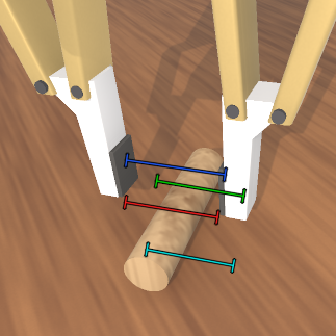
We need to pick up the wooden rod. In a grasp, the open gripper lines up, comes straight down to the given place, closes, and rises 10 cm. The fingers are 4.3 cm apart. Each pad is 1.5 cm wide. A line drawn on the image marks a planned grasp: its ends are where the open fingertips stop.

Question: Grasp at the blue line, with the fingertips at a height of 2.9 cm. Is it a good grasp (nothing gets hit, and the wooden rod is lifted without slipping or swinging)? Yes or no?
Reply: No
